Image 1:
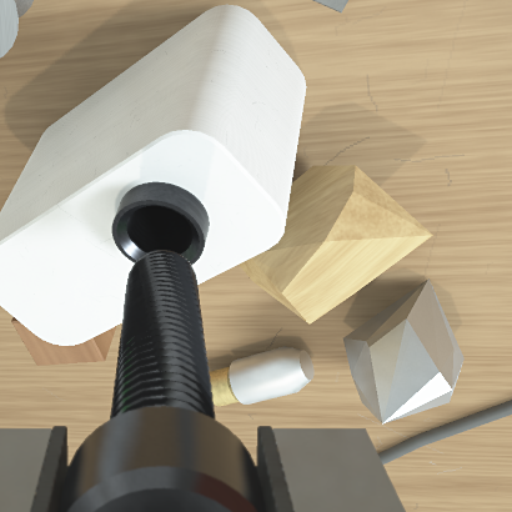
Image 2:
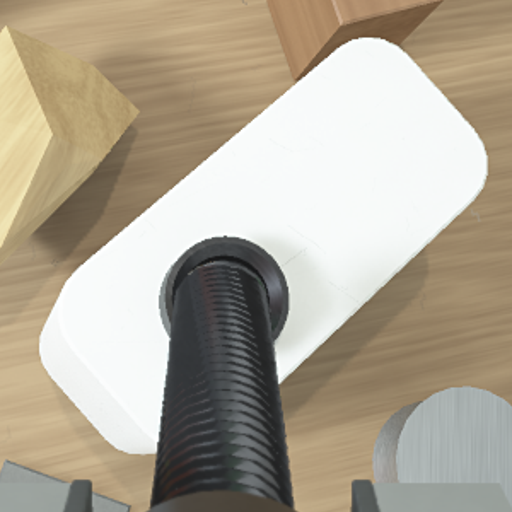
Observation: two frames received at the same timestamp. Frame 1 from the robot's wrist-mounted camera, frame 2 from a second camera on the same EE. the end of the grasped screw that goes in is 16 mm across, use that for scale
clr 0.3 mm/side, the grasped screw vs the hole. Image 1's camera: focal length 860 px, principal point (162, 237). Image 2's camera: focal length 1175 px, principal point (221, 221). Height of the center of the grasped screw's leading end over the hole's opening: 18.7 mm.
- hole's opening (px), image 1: (157, 237)
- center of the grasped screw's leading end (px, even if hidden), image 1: (162, 282)
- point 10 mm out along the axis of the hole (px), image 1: (149, 264)
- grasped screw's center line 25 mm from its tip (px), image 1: (162, 321)
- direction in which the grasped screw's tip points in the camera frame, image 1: [0.00, -0.26, 0.97]
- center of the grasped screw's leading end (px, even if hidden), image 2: (221, 304)
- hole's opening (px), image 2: (227, 298)
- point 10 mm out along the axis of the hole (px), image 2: (239, 290)
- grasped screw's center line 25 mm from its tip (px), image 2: (221, 360)
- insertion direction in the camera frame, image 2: [-0.20, 0.20, 0.96]
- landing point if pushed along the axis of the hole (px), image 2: (200, 318)
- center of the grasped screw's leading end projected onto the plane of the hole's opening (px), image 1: (178, 228)
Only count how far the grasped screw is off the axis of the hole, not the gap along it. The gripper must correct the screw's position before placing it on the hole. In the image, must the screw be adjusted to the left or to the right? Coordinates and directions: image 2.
To the right
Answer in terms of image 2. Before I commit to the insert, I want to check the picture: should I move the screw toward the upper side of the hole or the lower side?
Move it toward the upper side in the picture.
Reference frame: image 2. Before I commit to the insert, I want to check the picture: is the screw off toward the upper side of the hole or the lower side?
It's off toward the lower side in the picture.
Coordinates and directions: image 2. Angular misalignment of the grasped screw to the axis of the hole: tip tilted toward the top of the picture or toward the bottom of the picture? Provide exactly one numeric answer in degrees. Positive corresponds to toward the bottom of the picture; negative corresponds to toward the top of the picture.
-27
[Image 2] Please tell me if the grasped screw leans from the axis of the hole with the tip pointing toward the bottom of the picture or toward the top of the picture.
up
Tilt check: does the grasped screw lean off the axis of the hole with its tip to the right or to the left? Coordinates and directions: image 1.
left
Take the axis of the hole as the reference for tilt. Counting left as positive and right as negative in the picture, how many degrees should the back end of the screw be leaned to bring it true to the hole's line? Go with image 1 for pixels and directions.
5°
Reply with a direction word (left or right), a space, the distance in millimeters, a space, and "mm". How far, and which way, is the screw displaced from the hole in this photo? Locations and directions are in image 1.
right 4.1 mm
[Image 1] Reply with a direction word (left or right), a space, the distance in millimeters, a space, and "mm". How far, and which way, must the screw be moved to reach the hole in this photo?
left 4.1 mm
